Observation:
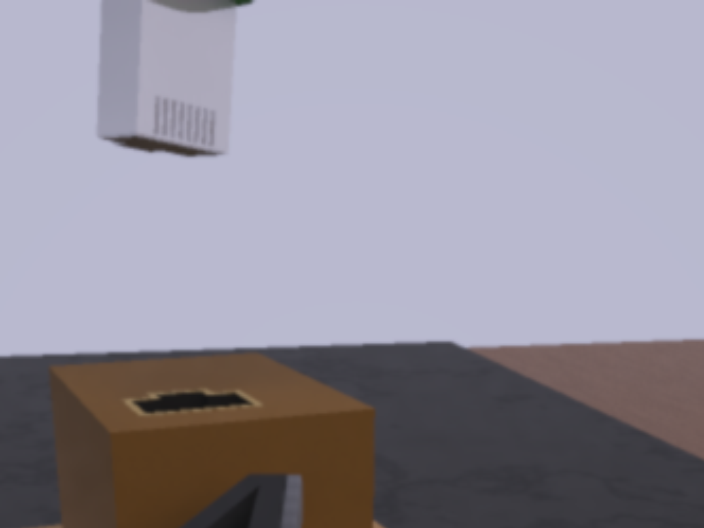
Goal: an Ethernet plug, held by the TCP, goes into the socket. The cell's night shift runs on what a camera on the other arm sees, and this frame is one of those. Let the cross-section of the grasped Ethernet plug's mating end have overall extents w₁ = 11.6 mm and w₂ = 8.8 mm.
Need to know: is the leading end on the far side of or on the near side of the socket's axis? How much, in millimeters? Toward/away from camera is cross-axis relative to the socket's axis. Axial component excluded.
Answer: 0.5 mm to the near side
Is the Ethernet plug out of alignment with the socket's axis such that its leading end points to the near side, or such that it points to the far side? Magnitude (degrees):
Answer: 6 degrees to the near side
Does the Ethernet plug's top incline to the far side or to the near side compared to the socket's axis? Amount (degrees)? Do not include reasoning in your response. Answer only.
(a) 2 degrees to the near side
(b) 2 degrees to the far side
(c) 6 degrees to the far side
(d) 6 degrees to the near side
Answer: c
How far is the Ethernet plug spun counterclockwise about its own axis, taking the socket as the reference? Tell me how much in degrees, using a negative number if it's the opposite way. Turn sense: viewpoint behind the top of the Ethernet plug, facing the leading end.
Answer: 24
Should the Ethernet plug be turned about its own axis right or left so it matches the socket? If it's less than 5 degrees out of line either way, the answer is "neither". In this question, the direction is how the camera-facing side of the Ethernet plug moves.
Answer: Left
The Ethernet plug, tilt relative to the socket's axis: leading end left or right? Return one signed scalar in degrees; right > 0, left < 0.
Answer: -5
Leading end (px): (163, 146)
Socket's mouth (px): (192, 402)
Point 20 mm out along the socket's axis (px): (184, 215)
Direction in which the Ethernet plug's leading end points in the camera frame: [-0.08, 0.98, 0.19]
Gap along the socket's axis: 26.7 mm
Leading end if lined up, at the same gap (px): (181, 147)
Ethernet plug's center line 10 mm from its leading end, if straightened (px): (158, 40)
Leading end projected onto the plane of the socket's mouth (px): (175, 404)
